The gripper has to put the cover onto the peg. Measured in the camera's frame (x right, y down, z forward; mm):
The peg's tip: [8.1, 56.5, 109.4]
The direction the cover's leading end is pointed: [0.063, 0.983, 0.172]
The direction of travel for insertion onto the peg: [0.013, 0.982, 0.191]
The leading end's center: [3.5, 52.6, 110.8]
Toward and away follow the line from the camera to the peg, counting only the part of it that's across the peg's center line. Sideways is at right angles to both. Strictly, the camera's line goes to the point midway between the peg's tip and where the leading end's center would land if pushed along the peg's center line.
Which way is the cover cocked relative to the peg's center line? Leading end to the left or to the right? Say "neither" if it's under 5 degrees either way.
neither

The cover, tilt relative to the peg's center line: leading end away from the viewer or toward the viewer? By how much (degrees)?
toward, 0.9 degrees

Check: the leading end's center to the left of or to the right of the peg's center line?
left

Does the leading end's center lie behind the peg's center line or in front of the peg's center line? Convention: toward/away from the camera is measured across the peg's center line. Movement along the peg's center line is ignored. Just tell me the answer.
behind
